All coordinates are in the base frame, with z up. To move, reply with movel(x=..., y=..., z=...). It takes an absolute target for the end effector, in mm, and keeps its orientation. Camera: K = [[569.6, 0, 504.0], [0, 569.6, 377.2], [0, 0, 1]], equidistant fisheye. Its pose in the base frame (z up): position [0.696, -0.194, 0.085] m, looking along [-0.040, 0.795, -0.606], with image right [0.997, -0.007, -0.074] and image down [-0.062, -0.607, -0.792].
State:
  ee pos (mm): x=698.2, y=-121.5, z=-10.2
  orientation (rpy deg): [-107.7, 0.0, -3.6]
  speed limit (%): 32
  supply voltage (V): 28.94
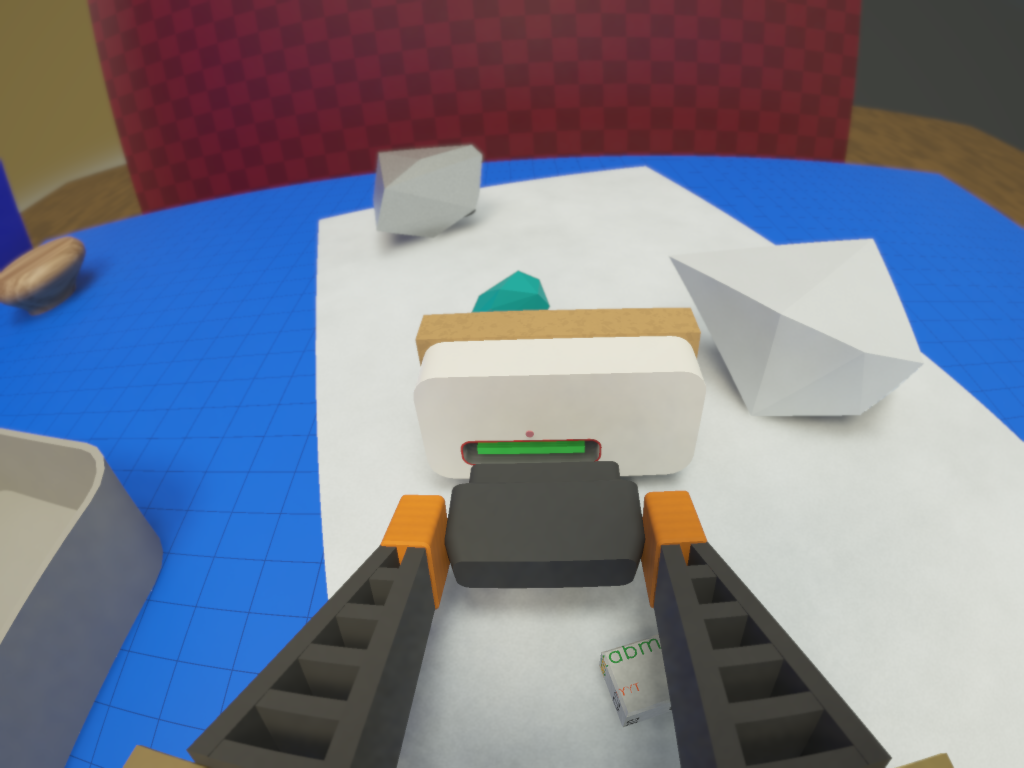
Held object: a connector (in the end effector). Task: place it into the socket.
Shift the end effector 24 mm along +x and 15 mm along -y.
movel(x=722.2, y=-136.5, z=-10.2)

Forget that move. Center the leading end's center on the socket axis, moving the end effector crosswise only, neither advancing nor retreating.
movel(x=694.5, y=-121.3, z=-15.9)
